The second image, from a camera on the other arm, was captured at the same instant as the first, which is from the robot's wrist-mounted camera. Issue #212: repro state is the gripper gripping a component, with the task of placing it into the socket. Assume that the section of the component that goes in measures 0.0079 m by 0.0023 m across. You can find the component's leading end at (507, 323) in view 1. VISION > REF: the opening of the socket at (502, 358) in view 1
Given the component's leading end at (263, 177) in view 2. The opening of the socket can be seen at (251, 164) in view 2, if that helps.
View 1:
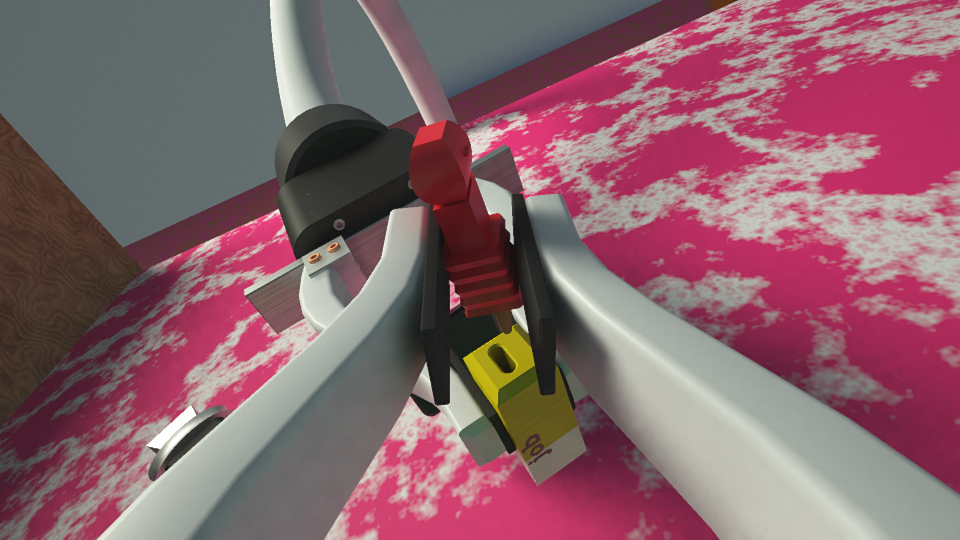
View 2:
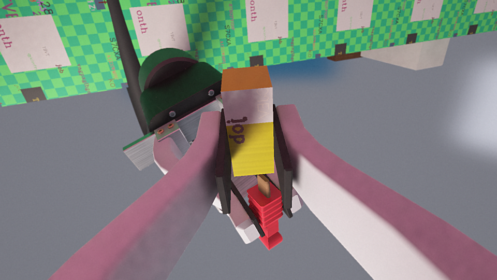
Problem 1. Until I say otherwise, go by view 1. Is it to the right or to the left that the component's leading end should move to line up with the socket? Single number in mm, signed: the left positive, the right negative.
4.3
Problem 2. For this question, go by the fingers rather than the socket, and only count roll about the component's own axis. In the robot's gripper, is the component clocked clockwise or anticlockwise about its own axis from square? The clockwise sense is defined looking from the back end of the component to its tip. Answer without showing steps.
clockwise
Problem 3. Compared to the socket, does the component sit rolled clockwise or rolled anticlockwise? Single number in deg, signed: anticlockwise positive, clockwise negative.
-31
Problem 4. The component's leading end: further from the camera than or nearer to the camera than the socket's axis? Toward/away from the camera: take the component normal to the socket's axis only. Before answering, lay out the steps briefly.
Tip at (507, 323), socket at (502, 358)
Gap along the axis ≈ 6.9 mm
Pushed straight in, it lands at (516, 342)
Its miss has a component of 8.6 px further from the camera
Scale that way ≈ 3.32 px/mm
Offset = 8.6 / 3.32 = 2.6 mm
So: further
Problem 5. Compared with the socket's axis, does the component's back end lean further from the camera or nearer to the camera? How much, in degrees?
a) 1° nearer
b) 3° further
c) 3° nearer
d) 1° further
b
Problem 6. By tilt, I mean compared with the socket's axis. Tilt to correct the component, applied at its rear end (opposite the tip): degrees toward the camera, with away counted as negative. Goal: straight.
3°
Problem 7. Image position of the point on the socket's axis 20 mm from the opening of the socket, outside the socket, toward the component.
(474, 297)
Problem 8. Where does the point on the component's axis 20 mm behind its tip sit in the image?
(479, 253)
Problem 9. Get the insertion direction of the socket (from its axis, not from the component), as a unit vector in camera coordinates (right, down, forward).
[0.30, 0.72, 0.63]
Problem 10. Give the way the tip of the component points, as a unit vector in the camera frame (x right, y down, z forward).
[0.31, 0.75, 0.58]
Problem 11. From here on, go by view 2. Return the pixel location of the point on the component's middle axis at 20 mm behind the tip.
(265, 208)
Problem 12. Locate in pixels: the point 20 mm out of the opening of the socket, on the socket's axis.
(254, 195)
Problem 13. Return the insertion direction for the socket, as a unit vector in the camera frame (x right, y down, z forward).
[-0.07, -0.79, -0.61]
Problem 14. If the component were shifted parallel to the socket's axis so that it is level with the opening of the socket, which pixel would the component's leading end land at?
(262, 165)
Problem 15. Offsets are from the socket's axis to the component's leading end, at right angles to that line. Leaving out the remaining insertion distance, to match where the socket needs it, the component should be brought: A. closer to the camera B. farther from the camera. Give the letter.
B
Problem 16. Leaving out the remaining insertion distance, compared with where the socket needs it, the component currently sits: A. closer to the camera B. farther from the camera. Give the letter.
A
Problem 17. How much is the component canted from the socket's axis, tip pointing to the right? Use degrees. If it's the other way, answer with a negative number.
-1
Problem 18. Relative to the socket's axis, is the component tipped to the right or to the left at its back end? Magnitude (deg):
right, 1°
